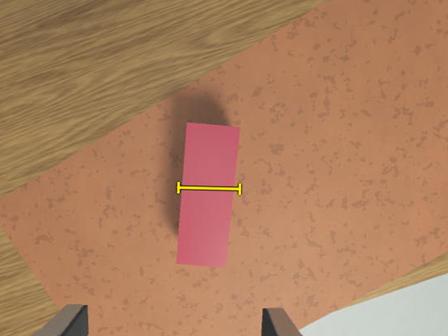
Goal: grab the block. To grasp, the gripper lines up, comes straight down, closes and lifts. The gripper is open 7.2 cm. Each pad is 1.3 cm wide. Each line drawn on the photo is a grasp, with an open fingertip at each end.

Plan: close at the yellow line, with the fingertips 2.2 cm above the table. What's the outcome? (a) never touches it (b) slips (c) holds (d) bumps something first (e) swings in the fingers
c
